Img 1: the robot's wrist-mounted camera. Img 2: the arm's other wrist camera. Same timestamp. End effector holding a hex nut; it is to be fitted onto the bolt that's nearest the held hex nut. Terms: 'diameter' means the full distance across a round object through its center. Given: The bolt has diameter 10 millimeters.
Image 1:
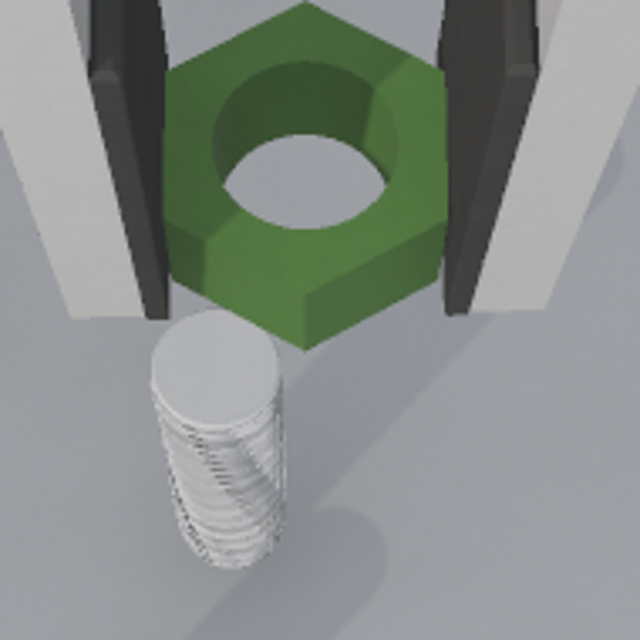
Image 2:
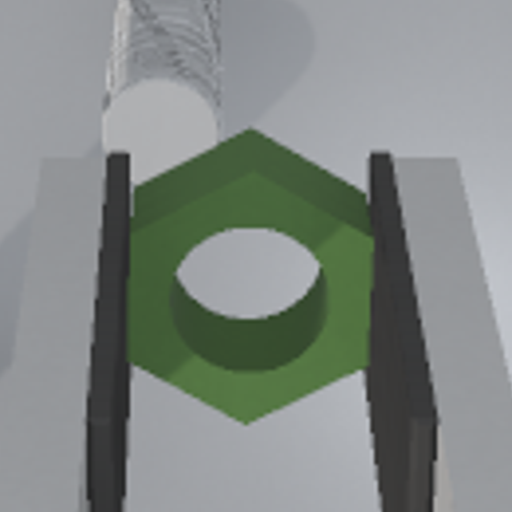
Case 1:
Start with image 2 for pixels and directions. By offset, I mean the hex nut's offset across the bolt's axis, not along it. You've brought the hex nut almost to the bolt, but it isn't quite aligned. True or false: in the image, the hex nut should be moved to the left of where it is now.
True
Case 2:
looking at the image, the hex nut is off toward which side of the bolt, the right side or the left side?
the right side
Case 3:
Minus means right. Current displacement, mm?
-6 mm
